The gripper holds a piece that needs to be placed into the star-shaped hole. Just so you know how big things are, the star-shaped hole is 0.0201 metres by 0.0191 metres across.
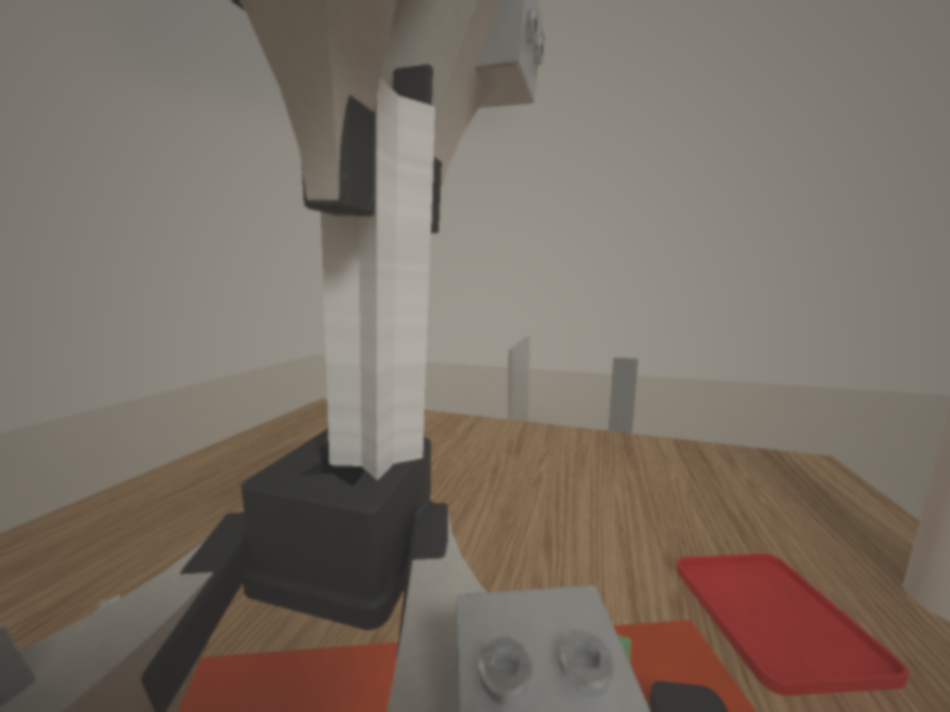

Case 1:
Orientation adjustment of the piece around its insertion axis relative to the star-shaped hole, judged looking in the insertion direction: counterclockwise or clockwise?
counterclockwise
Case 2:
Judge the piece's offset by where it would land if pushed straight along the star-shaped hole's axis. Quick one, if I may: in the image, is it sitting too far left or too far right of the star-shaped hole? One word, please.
right
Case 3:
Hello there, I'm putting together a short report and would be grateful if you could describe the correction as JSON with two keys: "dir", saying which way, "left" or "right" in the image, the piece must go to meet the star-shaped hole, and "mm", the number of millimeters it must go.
{"dir": "left", "mm": 6.0}
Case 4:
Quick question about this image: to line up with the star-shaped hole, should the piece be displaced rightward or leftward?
It should be displaced leftward.
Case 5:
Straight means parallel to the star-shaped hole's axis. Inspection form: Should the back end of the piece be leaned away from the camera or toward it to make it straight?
The back end should be leaned 2° away from the camera.
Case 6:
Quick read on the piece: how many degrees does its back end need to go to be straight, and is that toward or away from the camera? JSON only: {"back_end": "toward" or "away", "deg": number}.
{"back_end": "away", "deg": 2}
